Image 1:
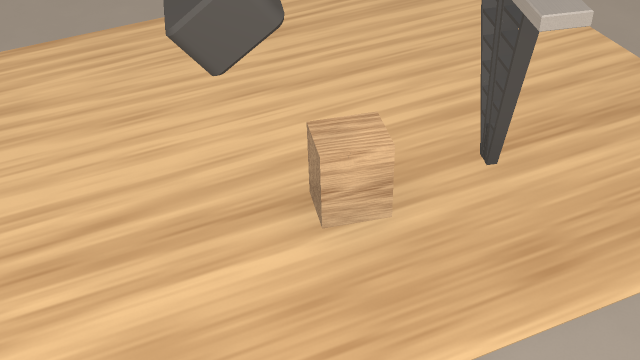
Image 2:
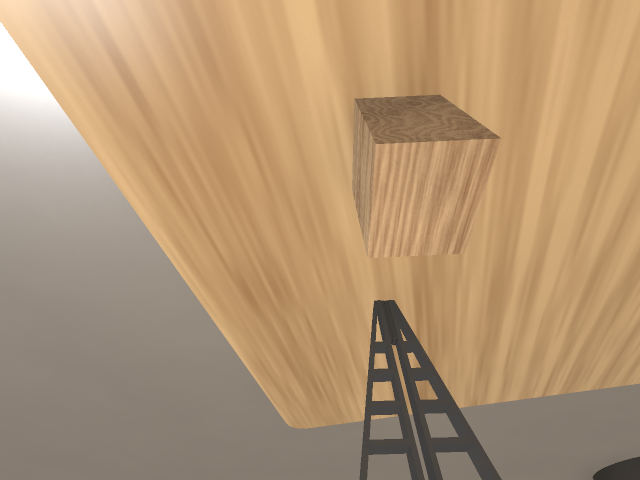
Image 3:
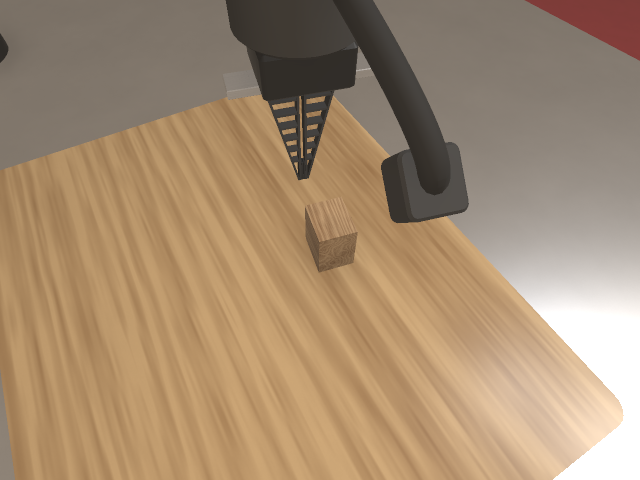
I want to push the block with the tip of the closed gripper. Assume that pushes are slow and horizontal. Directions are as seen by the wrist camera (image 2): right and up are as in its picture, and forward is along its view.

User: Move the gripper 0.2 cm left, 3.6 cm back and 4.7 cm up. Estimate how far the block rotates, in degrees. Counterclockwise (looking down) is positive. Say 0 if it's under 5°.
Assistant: 0
